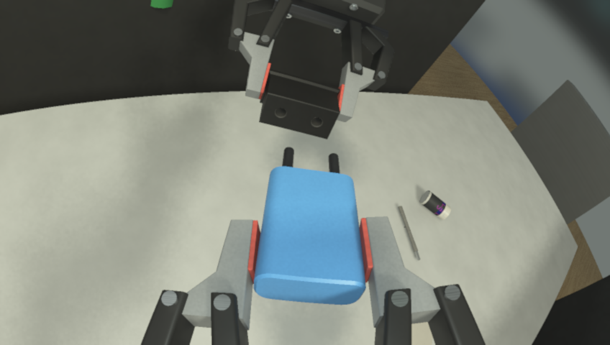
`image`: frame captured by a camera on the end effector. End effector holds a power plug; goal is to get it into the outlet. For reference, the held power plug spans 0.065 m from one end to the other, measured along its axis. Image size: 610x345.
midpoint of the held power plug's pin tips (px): (311, 153)
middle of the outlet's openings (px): (299, 117)
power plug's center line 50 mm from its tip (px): (310, 251)
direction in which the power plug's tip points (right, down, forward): [0.02, -0.65, 0.76]
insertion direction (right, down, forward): [-0.01, -0.70, 0.71]
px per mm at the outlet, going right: 2.0
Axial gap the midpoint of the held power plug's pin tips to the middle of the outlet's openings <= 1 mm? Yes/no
no
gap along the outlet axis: 30 mm
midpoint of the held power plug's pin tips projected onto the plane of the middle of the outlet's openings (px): (310, 113)
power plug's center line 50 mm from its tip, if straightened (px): (314, 257)
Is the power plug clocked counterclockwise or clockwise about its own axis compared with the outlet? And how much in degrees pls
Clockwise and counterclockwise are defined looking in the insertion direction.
counterclockwise, 9°
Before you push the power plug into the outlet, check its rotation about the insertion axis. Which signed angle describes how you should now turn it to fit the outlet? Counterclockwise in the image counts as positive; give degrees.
-9°
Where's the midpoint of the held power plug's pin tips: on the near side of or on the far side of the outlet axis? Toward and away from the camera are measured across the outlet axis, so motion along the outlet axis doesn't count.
near side
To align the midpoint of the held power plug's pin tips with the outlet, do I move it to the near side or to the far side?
far side
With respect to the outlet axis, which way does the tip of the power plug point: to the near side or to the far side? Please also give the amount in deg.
far side, 4°
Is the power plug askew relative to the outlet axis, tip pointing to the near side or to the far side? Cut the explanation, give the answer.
far side
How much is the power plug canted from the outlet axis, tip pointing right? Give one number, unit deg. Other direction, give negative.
2
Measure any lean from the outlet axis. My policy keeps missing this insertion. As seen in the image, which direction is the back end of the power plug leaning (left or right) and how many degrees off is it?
Left, 2 degrees
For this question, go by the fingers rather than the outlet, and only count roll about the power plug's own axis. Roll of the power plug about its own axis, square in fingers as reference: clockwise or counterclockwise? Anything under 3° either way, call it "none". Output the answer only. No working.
clockwise
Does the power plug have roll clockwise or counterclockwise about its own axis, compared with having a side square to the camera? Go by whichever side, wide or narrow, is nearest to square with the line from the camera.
clockwise
